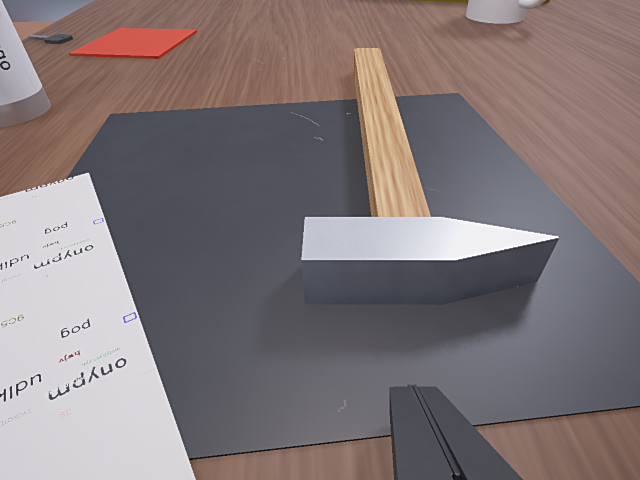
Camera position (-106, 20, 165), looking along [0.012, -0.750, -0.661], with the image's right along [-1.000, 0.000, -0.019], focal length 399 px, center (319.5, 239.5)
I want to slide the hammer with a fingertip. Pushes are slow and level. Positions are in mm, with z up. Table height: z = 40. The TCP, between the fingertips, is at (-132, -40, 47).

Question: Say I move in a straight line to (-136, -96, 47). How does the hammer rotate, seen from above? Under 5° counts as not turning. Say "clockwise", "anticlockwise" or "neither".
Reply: neither
